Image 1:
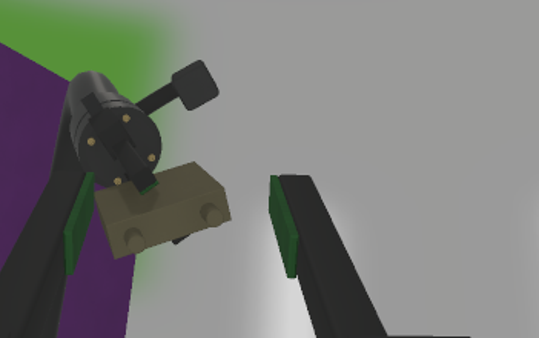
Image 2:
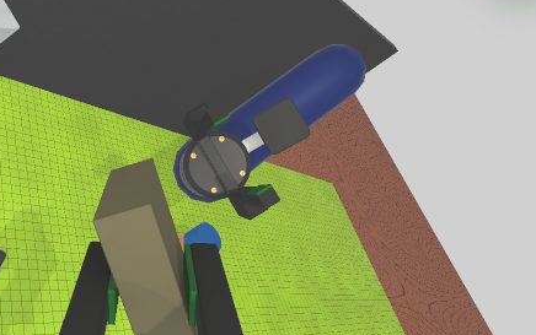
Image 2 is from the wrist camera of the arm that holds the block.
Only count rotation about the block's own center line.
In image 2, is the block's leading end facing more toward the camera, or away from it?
away

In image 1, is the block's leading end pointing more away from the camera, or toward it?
toward

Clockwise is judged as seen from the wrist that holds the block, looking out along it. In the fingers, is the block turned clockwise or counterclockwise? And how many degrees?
counterclockwise, 18°
